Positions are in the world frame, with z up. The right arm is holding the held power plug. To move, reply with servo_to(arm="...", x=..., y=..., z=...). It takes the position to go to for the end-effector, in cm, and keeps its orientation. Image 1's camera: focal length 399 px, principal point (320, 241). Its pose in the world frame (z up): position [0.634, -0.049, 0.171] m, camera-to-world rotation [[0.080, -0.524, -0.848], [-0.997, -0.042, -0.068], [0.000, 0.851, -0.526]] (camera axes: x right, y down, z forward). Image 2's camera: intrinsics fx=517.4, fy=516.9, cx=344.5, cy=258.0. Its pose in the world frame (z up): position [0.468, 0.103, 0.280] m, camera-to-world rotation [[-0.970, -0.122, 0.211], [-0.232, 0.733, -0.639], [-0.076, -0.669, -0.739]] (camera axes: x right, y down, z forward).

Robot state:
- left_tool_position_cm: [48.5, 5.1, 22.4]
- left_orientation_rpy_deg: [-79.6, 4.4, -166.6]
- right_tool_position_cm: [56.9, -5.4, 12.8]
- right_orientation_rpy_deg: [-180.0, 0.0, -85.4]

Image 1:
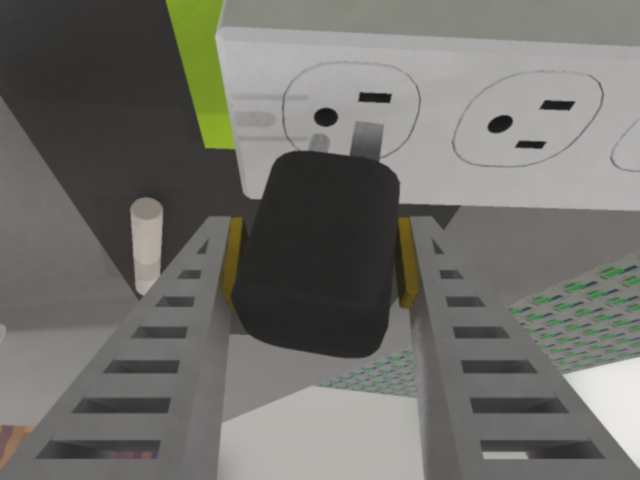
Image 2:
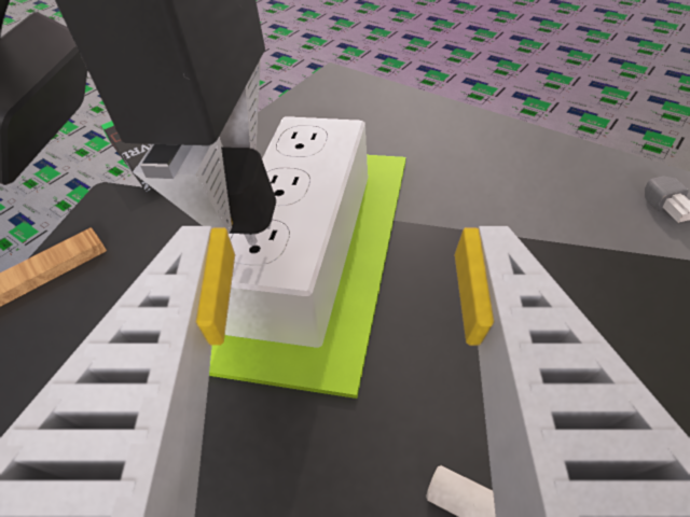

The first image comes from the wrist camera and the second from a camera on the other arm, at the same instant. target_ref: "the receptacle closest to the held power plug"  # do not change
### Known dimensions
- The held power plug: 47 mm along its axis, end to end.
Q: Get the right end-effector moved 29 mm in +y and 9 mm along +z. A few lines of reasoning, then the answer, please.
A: Now at [56.9, -5.4, 12.8]
Move by [0.0, 2.9, 0.9]
x: 56.9 + 0.0 = 56.9
y: -5.4 + 2.9 = -2.5
z: 12.8 + 0.9 = 13.7
Answer: servo_to(arm="right", x=56.9, y=-2.5, z=13.7)
